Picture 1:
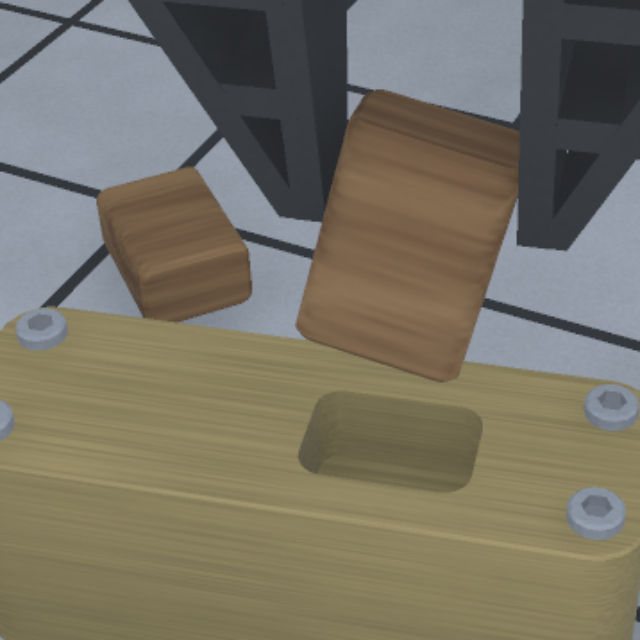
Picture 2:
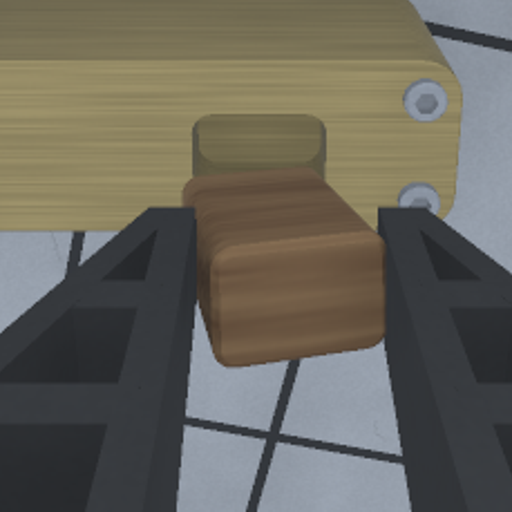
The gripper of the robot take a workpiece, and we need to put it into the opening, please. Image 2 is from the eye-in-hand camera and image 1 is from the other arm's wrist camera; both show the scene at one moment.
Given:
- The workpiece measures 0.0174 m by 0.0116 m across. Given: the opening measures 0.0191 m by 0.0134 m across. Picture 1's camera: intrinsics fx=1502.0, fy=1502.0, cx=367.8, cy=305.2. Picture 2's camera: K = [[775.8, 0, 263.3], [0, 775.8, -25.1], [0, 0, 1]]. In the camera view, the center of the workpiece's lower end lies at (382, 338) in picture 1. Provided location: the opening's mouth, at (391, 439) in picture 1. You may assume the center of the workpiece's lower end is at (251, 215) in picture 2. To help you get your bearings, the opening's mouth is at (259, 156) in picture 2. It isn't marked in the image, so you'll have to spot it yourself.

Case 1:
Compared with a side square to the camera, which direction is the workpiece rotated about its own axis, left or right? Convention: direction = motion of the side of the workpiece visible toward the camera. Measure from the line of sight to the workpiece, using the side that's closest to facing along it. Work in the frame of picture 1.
Left
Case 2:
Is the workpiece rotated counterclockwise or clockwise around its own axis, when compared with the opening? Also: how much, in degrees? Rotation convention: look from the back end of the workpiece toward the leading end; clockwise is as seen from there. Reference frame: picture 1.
0°
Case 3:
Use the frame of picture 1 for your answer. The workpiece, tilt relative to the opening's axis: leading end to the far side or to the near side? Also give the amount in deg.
Near side, 11°
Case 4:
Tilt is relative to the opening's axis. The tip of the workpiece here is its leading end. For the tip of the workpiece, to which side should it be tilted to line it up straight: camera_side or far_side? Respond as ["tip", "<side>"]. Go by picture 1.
["tip", "far_side"]
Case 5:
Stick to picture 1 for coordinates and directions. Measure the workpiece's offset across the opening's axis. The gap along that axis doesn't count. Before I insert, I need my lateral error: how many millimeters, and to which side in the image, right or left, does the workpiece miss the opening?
0.8 mm, left
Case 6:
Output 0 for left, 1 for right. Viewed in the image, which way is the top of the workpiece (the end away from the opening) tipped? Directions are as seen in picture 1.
1
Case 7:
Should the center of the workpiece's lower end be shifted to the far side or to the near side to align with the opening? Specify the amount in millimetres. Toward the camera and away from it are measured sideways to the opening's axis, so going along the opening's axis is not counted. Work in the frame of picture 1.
Near side, 0.2 mm
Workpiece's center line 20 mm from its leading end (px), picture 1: (432, 166)
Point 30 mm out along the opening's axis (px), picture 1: (387, 219)
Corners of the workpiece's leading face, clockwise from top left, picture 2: (187, 181), (312, 169), (314, 248), (189, 262)
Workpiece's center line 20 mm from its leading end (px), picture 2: (292, 283)
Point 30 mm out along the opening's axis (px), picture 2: (257, 299)
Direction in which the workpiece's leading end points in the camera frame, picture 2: [-0.22, -0.04, 0.98]
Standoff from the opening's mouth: 14.6 mm
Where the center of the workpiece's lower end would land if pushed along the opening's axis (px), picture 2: (253, 156)
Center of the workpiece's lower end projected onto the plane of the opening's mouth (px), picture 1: (384, 438)
